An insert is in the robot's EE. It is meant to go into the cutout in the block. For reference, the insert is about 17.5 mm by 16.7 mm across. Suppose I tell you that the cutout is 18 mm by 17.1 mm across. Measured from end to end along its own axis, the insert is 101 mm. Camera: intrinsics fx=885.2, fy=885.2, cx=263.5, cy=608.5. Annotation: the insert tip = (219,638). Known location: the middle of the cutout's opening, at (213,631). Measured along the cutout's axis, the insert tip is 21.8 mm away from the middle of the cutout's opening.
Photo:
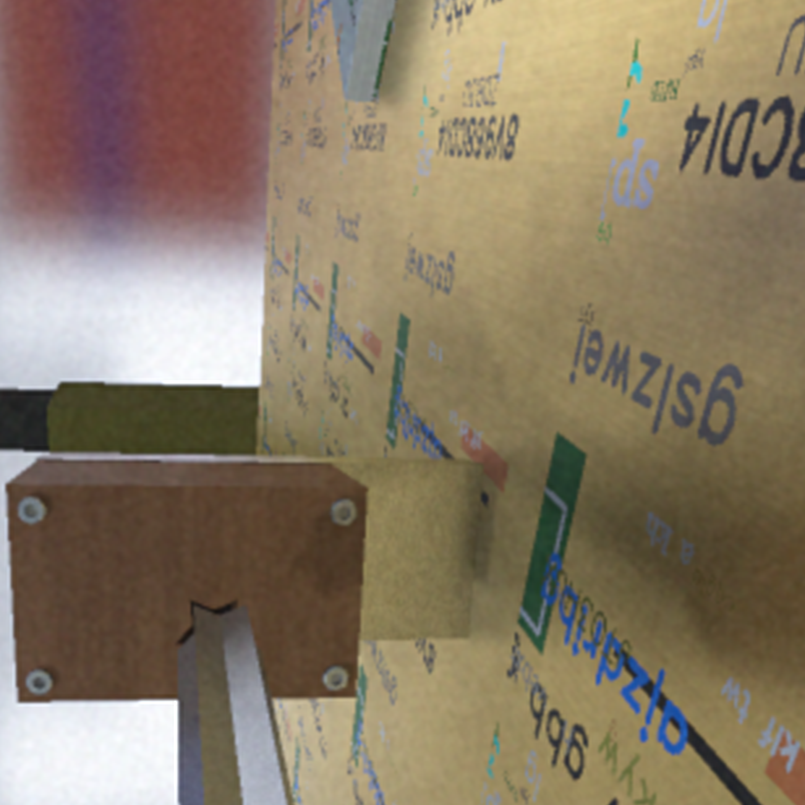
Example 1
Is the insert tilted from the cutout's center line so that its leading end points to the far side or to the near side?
Near side
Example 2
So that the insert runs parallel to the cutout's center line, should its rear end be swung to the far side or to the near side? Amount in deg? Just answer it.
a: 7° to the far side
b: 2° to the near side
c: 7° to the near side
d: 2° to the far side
c
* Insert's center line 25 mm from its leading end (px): (226,694)
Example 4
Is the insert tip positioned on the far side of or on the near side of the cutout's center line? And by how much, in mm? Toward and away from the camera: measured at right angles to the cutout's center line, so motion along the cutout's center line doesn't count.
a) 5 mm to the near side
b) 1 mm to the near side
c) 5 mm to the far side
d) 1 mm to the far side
a
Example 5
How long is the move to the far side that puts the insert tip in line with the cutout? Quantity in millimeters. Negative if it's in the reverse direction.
5
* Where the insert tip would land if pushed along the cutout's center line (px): (214,609)
